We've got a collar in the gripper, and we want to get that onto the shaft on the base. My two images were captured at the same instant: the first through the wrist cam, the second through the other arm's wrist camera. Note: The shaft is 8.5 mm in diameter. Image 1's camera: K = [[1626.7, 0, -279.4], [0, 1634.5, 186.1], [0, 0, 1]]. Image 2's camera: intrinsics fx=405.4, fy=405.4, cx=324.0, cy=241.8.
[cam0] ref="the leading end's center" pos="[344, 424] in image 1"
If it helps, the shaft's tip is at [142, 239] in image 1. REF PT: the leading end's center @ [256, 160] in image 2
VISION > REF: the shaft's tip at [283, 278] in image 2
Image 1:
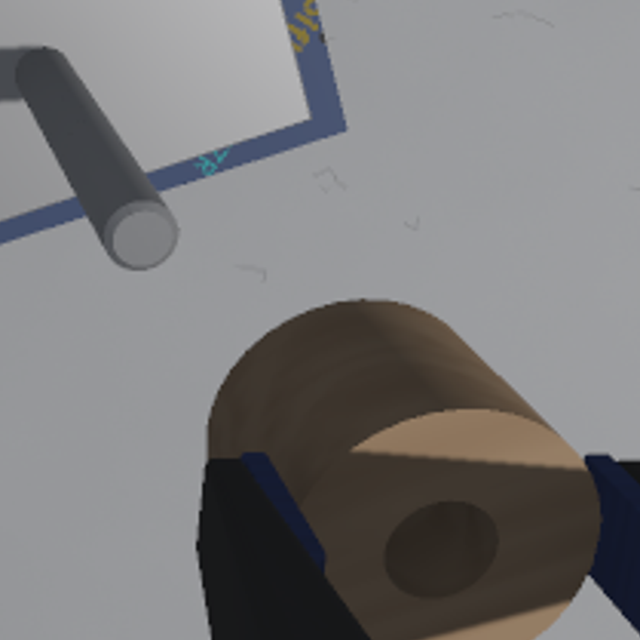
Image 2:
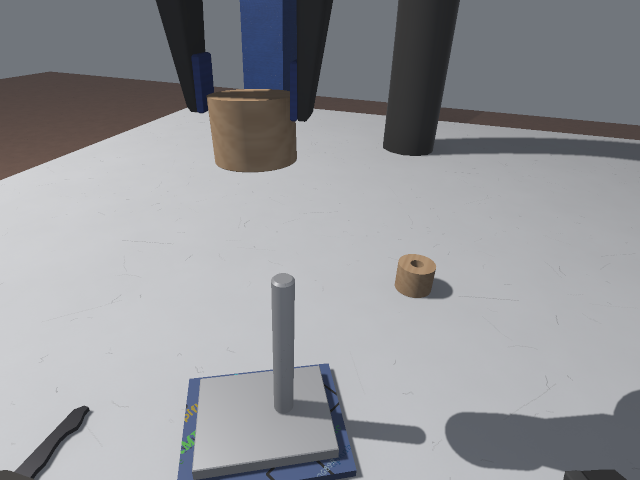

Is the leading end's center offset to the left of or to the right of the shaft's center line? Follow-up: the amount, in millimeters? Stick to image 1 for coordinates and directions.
Right, 8.3 mm
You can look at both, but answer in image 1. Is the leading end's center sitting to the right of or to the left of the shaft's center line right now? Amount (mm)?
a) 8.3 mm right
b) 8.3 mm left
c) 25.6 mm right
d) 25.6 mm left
a
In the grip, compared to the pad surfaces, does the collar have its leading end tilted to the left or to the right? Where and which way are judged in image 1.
Left
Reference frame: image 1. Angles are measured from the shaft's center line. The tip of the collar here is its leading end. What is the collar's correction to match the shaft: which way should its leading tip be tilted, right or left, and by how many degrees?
Right, 3.2 degrees
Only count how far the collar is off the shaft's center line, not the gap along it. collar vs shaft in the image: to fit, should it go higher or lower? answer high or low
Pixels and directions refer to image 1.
high
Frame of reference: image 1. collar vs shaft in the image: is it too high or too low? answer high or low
low
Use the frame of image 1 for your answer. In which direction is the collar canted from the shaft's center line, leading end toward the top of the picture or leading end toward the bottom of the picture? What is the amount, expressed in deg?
Up, 1.9°
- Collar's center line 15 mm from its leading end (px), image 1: [418, 520]
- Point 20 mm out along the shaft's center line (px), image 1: [187, 312]
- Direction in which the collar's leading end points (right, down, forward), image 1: [-0.04, -0.37, 0.93]
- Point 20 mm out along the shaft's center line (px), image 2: [282, 228]
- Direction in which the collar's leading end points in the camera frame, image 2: [0.00, 0.89, 0.46]
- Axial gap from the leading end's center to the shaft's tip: 42.2 mm
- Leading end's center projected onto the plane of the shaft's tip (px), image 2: [261, 274]
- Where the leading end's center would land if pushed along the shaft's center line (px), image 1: [216, 245]
